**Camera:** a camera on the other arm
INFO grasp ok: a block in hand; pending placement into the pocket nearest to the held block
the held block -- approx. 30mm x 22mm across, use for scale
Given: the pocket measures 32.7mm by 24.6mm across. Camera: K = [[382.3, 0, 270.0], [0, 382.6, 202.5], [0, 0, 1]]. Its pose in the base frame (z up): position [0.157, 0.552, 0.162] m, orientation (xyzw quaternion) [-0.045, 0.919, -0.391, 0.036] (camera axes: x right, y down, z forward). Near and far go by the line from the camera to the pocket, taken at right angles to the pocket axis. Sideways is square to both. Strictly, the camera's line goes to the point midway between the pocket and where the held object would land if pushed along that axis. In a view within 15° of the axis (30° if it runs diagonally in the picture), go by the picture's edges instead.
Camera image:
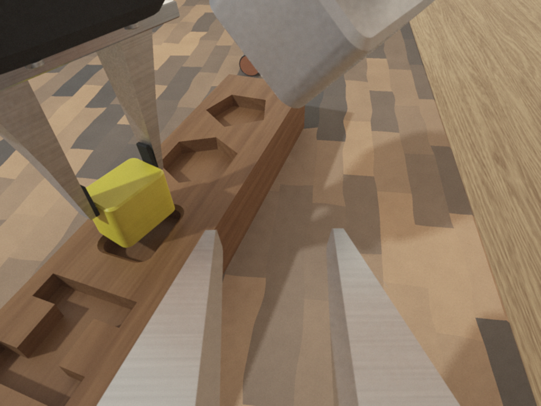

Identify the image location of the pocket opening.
[142, 227]

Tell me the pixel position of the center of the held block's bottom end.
[138, 219]

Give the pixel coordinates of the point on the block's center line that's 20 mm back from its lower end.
[124, 186]

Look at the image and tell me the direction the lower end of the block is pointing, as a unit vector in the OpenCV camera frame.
[0.06, 0.73, 0.68]

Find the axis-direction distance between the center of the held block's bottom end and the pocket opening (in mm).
2.3 mm

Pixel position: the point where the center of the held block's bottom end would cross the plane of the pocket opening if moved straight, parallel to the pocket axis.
[139, 223]

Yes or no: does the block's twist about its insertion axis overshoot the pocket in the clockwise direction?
Yes

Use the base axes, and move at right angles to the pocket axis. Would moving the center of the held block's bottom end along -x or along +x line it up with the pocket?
-x

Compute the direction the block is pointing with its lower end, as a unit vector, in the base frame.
[-0.03, 0.01, -1.00]

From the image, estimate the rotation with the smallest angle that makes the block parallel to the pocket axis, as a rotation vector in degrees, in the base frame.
[0, -2, 0]

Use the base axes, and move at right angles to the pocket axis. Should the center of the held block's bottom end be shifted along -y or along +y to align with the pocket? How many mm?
+y, 2.4 mm

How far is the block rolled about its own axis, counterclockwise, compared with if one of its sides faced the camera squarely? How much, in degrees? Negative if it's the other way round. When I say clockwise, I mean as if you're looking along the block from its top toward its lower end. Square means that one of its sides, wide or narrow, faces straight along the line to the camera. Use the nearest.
26

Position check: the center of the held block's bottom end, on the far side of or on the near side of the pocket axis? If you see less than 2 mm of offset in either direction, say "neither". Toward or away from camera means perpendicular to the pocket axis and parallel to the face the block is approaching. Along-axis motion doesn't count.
far side

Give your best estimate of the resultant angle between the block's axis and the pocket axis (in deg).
2°
